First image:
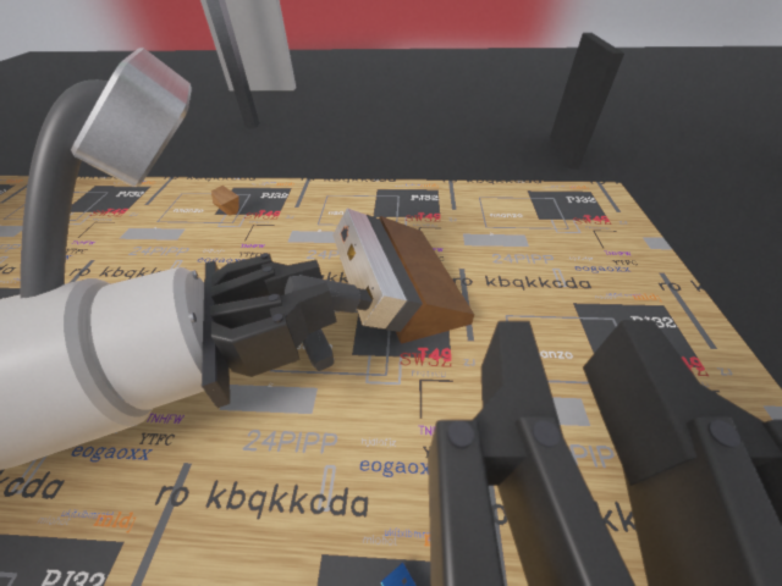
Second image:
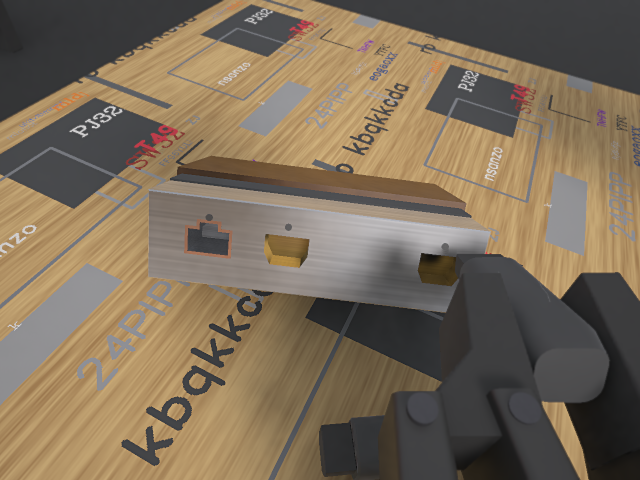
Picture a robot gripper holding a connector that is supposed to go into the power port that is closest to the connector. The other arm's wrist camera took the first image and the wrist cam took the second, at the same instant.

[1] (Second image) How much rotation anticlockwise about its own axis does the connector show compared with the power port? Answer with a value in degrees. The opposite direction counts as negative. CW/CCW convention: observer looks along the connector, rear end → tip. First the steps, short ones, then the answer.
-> Across its tip, its midline runs from (454, 268) to (498, 267)
Matched to the power port, that would run from (455, 265) to (498, 270)
So it's rolled about 8° anticlockwise
So: 8
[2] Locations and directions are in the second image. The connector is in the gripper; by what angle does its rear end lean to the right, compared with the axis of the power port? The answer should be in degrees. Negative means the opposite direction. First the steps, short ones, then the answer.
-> Tip at (476, 268)
30 mm back along its center line: (524, 323)
If it were straight, that would be at (525, 317)
The difference has a component of 0.6 px to the left
At about 4.76 px/mm, that's 0.6 / 4.76 = 0.1 mm
Its rear end leans asin(0.1 / 30) = 0° that way
So: 0
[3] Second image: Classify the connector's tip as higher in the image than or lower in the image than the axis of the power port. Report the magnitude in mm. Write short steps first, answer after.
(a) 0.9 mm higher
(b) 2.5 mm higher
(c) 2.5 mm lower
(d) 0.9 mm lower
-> Tip at (476, 268), power port at (439, 270)
Gap along the axis ≈ 5.0 mm
Pushed straight in, it lands at (470, 262)
Its miss has a component of 8.2 px toward the top of the picture
Scale that way ≈ 3.24 px/mm
Offset = 8.2 / 3.24 = 2.5 mm
So: b
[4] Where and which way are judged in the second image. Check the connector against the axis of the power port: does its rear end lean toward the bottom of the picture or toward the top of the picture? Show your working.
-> Tip at (476, 268)
30 mm back along its center line: (524, 323)
If it were straight, that would be at (525, 317)
The difference has a component of 6.1 px toward the bottom of the picture
At about 4.33 px/mm, that's 6.1 / 4.33 = 1.4 mm
Its rear end leans asin(1.4 / 30) = 3° that way, so its tip points toward the top of the picture
So: Down
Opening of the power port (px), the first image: (367, 296)
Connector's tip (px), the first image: (366, 300)
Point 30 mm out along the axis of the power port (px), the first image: (323, 287)
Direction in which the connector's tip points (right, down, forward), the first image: [0.83, 0.14, 0.54]
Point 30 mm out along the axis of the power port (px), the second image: (474, 317)
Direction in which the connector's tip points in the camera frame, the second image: [0.02, -0.33, 0.95]
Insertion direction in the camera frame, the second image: [0.01, -0.28, 0.96]
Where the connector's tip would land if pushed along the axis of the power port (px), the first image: (373, 302)
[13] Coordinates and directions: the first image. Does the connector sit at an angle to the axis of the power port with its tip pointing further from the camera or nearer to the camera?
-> Nearer
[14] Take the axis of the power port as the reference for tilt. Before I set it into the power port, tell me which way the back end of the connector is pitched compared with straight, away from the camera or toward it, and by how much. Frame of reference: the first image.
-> Away from the camera by 2°
